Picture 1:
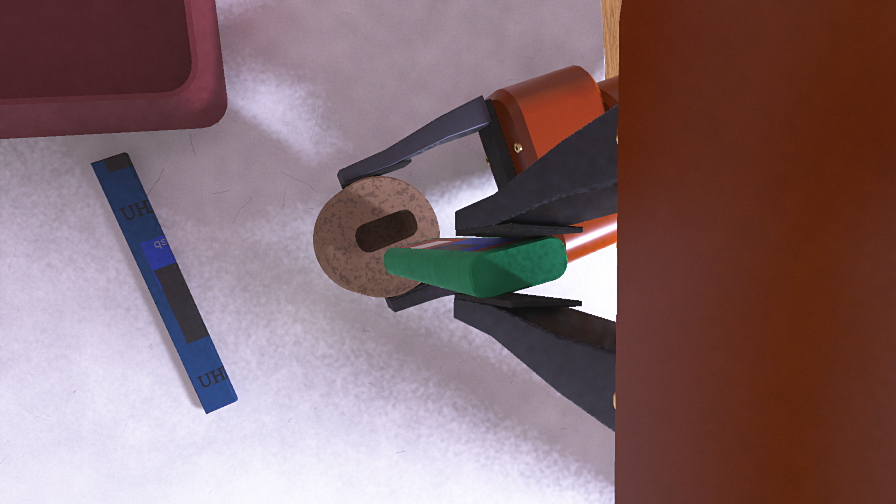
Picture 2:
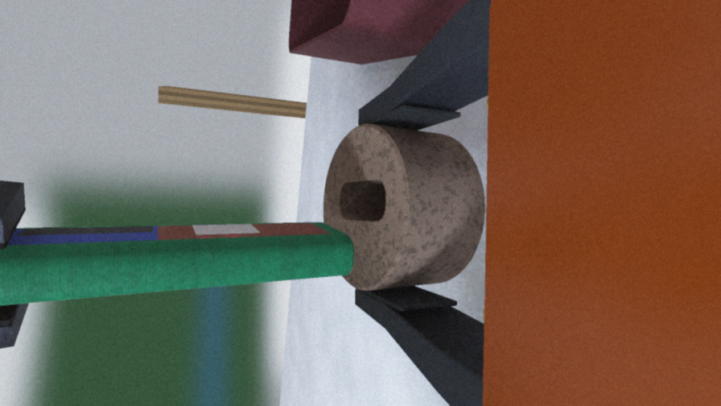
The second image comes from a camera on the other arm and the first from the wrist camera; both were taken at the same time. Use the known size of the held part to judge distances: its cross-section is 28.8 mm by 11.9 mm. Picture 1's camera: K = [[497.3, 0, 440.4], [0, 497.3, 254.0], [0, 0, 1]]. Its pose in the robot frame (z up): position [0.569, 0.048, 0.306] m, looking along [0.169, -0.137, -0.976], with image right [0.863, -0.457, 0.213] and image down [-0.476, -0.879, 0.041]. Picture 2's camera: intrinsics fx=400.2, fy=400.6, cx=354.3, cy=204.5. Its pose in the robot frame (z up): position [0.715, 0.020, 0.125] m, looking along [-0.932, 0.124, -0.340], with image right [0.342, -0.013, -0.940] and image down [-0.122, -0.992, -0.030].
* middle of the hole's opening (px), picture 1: [387, 230]
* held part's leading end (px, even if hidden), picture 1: [414, 256]
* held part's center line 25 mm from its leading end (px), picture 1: [432, 258]
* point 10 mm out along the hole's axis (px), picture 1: [393, 229]
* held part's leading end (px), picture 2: [334, 246]
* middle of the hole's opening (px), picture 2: [360, 200]
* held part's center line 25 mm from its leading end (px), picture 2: [252, 250]
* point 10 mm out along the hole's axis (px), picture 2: [333, 200]
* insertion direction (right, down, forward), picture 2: [0.87, 0.02, 0.50]
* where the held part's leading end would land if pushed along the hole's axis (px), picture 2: [366, 245]
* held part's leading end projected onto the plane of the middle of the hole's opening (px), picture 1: [406, 256]
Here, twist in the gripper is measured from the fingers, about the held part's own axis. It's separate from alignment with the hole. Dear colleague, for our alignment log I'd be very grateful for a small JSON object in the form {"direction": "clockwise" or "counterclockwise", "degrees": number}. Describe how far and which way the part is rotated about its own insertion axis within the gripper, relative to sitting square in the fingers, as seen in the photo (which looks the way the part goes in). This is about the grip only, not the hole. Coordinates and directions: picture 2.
{"direction": "counterclockwise", "degrees": 15}
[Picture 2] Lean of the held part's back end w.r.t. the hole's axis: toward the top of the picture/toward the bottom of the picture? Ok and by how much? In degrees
1 degree down
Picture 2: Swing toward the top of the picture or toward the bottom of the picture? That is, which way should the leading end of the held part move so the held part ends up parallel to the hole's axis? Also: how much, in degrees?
1 degree down
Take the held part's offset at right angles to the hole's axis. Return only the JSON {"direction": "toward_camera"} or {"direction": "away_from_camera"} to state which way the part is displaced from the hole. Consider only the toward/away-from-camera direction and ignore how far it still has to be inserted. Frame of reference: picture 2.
{"direction": "toward_camera"}
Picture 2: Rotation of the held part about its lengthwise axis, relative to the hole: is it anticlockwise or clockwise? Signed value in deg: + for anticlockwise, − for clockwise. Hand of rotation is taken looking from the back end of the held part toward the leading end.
-8
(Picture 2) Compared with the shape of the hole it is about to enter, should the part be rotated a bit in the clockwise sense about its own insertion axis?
No
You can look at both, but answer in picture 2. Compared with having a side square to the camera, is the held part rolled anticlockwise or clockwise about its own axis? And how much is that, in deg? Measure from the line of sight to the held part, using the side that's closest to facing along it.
15 degrees clockwise
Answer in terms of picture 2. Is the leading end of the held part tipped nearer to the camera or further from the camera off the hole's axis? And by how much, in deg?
3 degrees nearer
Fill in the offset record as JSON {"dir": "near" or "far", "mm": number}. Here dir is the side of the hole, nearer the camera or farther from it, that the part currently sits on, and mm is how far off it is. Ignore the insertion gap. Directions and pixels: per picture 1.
{"dir": "far", "mm": 8.0}
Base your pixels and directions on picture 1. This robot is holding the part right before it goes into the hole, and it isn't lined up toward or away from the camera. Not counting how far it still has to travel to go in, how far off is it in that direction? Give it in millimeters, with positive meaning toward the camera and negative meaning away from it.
-8.0 mm
